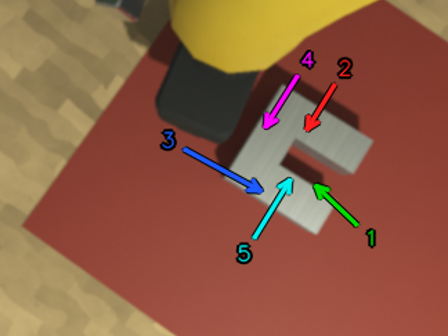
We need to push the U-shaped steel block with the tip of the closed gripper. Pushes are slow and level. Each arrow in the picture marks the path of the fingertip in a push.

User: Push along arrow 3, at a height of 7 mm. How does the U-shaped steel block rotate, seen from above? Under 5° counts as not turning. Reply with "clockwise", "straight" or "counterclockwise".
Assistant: counterclockwise
